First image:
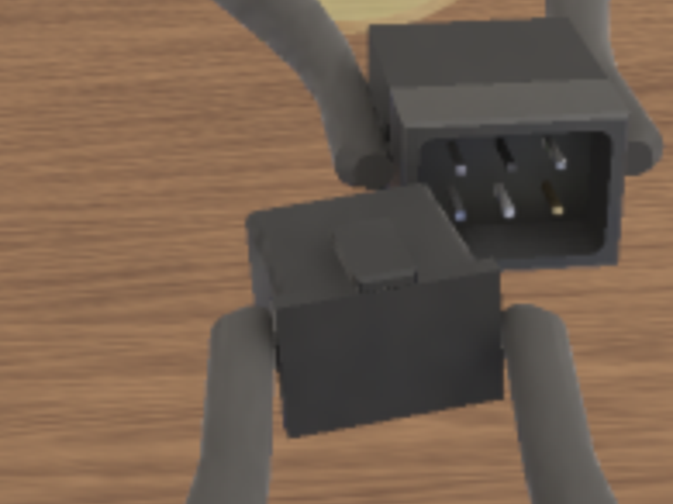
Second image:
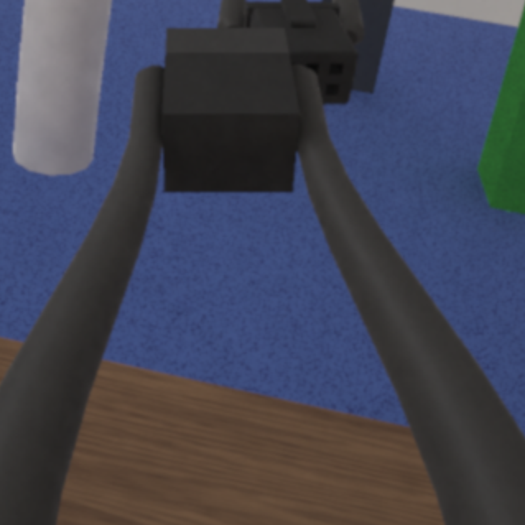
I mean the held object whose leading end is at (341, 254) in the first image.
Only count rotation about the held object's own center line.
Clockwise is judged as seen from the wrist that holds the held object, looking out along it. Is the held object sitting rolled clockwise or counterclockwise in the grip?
Counterclockwise
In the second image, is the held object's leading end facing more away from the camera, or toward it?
Toward
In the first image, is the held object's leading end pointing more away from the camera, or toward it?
Away
